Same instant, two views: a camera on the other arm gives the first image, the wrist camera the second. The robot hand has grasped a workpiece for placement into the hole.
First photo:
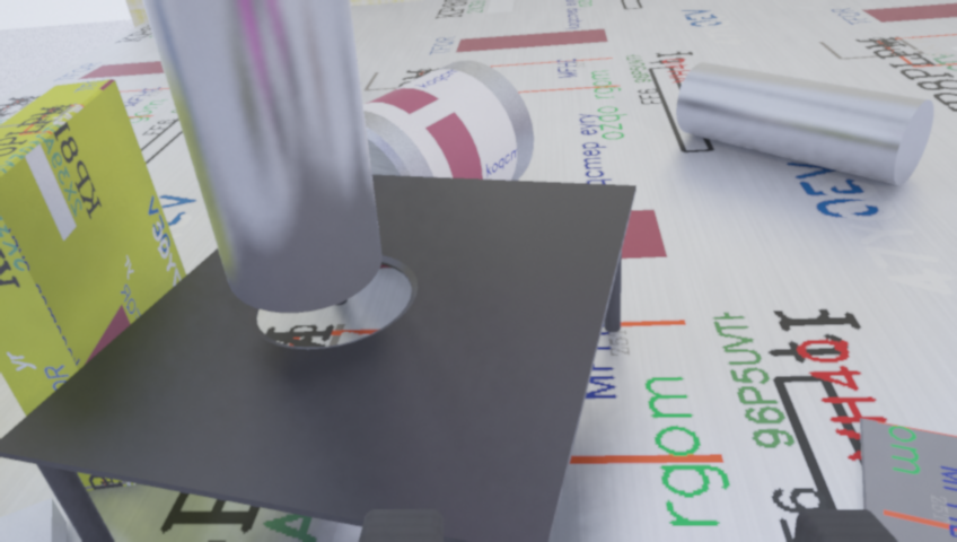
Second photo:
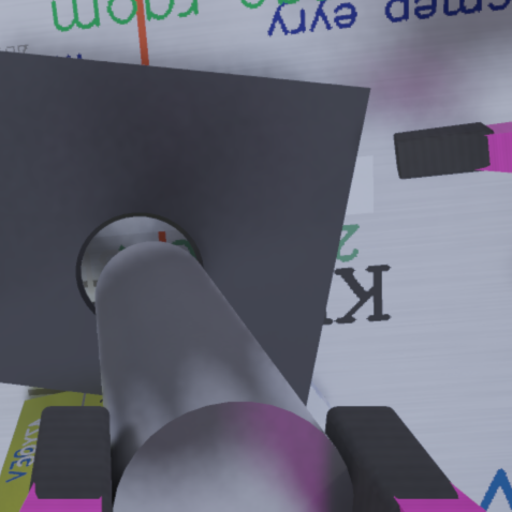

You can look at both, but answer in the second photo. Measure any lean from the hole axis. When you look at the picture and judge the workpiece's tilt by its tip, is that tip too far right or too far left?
The tip is too far left.
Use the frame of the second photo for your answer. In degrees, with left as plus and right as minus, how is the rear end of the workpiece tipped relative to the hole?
-6°
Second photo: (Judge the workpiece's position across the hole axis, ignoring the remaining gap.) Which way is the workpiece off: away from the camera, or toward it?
away
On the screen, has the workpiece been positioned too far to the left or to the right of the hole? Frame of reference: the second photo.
It has been positioned too far to the right.
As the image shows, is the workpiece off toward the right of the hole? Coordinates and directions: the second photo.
Yes
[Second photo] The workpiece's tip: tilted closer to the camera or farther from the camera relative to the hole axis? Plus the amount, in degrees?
6° farther
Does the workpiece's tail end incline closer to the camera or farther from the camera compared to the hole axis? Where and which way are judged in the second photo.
Closer
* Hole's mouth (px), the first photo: (334, 296)
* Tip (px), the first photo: (305, 262)
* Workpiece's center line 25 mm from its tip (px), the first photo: (283, 158)
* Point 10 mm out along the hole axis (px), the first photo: (324, 258)
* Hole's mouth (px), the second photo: (139, 273)
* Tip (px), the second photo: (152, 297)
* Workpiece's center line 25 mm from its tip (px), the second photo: (165, 330)
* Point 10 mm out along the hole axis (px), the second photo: (139, 287)
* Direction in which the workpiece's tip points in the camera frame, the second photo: [-0.04, -0.15, 0.99]
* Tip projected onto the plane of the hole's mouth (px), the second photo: (152, 282)
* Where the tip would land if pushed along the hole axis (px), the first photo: (317, 305)
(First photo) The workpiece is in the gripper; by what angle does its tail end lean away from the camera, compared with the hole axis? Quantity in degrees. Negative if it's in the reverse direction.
-8
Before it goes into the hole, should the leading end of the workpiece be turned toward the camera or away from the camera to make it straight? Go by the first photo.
toward
